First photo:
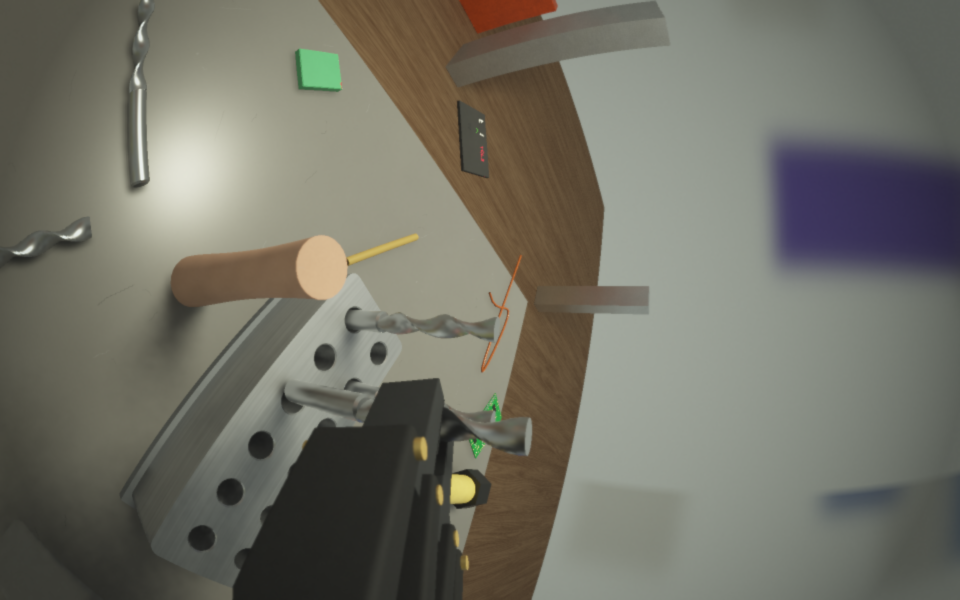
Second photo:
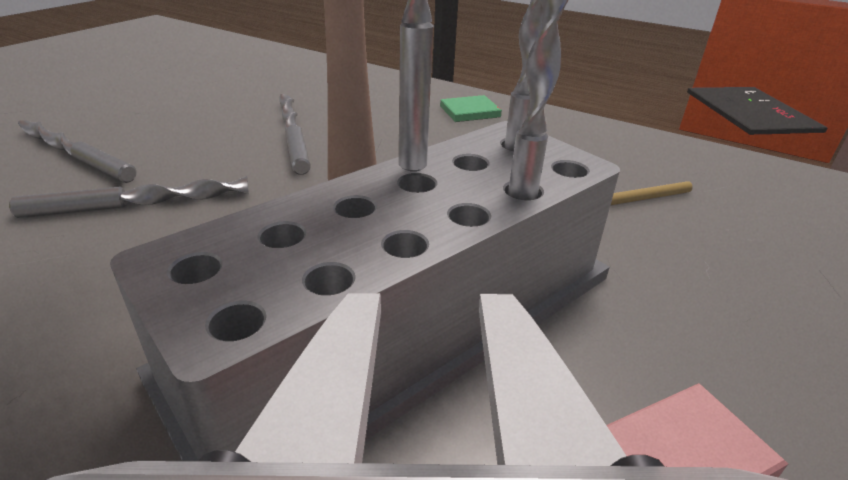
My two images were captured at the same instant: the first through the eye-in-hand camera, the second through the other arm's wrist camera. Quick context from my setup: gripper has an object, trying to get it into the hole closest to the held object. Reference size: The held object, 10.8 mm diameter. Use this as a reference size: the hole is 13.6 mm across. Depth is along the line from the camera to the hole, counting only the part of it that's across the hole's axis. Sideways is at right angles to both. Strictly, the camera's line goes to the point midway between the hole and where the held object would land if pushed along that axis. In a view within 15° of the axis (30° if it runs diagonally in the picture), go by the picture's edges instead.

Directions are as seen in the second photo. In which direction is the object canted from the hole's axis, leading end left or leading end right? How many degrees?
left, 0.4 deg
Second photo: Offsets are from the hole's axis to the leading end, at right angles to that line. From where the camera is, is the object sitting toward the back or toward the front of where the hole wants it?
back
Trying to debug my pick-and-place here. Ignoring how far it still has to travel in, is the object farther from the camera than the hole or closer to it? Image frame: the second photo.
Farther
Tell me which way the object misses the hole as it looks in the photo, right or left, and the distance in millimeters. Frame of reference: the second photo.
Left, 1.8 millimeters
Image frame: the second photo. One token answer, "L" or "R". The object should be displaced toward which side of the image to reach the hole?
R
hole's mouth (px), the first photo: [294, 400]
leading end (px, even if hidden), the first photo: [293, 390]
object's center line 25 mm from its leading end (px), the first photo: [323, 398]
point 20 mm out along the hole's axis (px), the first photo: [317, 409]
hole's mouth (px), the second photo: [417, 182]
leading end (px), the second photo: [412, 166]
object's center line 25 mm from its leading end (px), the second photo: [414, 100]
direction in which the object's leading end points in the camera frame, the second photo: [-0.03, 0.85, 0.53]
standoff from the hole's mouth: 3.4 mm
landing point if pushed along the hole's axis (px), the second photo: [412, 174]
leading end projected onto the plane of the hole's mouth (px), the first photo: [289, 389]
